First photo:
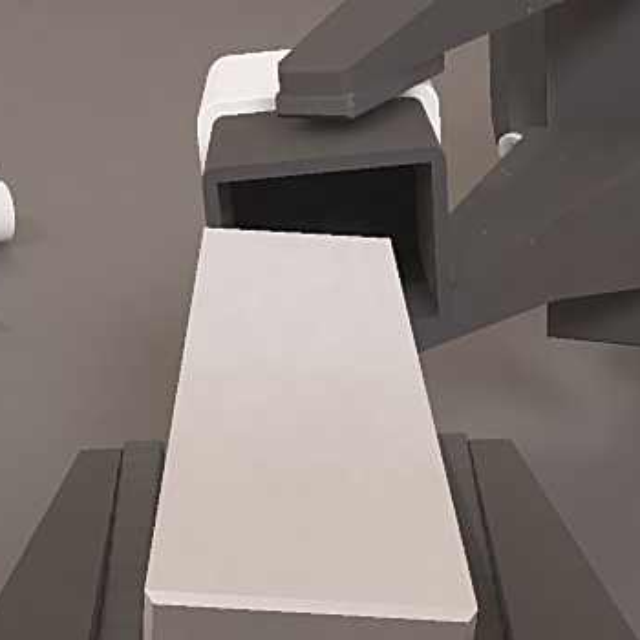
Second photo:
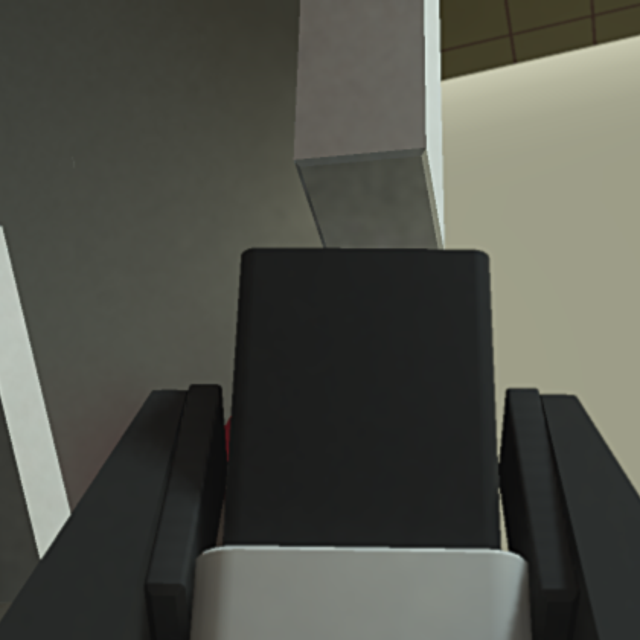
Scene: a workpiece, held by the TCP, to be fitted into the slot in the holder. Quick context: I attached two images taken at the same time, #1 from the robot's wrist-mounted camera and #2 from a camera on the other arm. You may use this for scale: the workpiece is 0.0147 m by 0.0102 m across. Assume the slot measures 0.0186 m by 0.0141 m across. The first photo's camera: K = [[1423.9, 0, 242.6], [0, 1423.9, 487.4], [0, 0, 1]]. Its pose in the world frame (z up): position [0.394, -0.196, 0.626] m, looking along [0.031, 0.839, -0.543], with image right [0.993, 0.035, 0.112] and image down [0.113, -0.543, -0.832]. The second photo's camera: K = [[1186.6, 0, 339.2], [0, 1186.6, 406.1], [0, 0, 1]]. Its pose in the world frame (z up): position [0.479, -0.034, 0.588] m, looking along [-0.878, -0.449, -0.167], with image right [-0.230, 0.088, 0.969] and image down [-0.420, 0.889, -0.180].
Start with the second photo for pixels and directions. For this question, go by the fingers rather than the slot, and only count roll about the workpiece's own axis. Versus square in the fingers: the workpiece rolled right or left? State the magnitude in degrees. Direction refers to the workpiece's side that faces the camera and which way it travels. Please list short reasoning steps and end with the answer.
Across its tip, its midline runs from (316, 217) to (430, 208)
Square in the fingers, that would run from (316, 214) to (431, 211)
So it's rolled about 5° left
Answer: left, 5 deg

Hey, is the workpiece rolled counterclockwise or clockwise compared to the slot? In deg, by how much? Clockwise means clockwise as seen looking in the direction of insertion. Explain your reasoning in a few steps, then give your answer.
Across its tip, its midline runs from (316, 217) to (430, 208)
Matched to the slot, that would run from (315, 212) to (431, 213)
So it's rolled about 9° clockwise
Answer: clockwise, 9 deg

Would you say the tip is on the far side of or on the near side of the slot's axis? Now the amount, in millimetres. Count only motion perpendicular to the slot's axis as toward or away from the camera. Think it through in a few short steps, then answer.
The second photo: tip at (373, 213), slot at (364, 326)
The first photo: tip at (292, 293), slot at (329, 251)
Let g be the gap along the axis, d the offset away from the second photo's camera, and s the offset to the right in the second photo
s ≈ 0.6 mm
In the second photo it looks 9.2 mm out along the axis: 0.87 g - 0.49 d = 9.2
In the first photo it looks -3.3 mm across the axis (right is positive): -1.0 d + 0.03 s = -3.3
Solving: g = 12.4 mm, d = 3.3 mm
Answer: far side, 3.3 mm
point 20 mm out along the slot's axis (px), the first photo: (337, 330)
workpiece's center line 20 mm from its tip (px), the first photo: (294, 389)
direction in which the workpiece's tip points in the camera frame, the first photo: [0.02, -0.45, 0.89]
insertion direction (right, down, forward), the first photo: [0.02, -0.45, 0.89]
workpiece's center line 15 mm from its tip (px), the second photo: (374, 69)
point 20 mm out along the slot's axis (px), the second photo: (366, 111)
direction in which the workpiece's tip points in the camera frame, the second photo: [-0.02, 0.90, -0.43]
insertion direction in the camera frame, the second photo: [-0.02, 0.90, -0.43]
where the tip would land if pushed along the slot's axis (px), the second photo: (372, 347)
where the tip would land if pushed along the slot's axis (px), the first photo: (291, 247)

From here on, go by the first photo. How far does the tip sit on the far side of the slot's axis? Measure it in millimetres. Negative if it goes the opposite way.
-0.6
